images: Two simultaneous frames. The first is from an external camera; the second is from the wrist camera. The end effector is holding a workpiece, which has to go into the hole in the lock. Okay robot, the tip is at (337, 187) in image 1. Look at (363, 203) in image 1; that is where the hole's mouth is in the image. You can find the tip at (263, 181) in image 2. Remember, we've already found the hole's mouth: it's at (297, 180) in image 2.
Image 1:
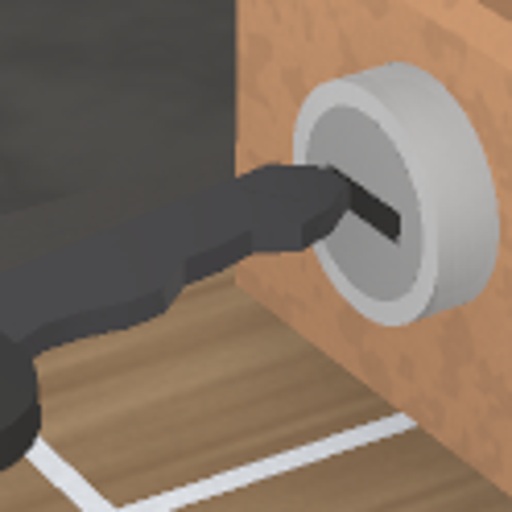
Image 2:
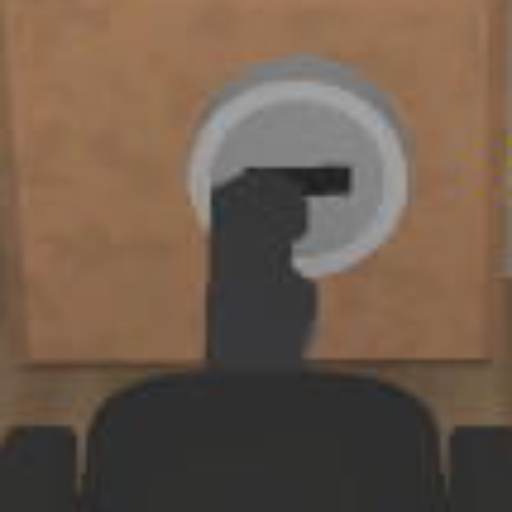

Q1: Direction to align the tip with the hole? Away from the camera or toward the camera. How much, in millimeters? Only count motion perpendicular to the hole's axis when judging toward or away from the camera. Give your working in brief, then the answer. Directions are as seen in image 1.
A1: Image 1: tip at (337, 187), hole at (363, 203)
Image 2: tip at (263, 181), hole at (297, 180)
Let g be the gap along the axis, d the offset away from image 1's camera, and s the offset downward in image 1
s ≈ -1.7 mm
In image 1 it looks 1.4 mm out along the axis: 0.86 g + 0.51 d = 1.4
In image 2 it looks -2.9 mm across the axis (right is positive): -0.8 d + 0.6 s = -2.9
Solving: g = 0.2 mm, d = 2.3 mm
So: toward, 2.3 mm

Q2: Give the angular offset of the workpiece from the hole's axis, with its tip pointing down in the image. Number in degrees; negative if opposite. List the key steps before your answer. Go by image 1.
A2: Tip at (337, 187)
20 mm back along its center line: (104, 285)
If it were straight, that would be at (99, 263)
The difference has a component of 22.6 px down in the image
At about 14.52 px/mm, that's 22.6 / 14.52 = 1.6 mm
Its back end leans asin(1.6 / 20) = 5° that way, so its tip points up in the image
So: -5

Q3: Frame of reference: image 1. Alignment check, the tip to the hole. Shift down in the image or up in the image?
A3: down

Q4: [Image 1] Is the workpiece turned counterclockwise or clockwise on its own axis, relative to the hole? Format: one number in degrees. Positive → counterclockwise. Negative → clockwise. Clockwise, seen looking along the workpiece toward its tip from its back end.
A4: -2

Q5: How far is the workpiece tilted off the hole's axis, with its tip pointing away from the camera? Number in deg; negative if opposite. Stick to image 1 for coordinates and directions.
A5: -1
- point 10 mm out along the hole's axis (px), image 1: (246, 241)
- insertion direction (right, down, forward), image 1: [0.80, -0.24, 0.55]
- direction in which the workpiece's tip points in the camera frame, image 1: [0.79, -0.31, 0.53]
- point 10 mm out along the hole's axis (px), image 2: (296, 235)
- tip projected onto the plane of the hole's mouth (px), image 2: (263, 180)
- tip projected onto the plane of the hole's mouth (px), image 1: (340, 186)
